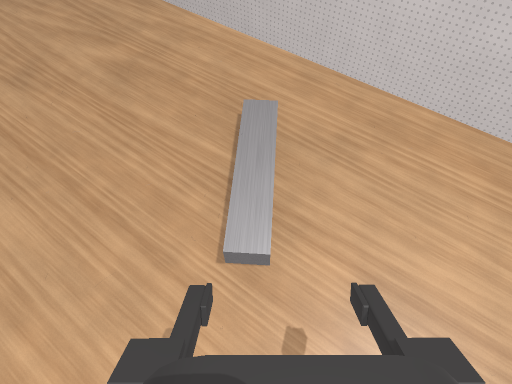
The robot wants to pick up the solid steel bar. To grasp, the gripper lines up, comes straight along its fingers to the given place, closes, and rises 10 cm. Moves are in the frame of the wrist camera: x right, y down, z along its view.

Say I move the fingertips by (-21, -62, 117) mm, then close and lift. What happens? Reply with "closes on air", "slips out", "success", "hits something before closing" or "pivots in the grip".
success
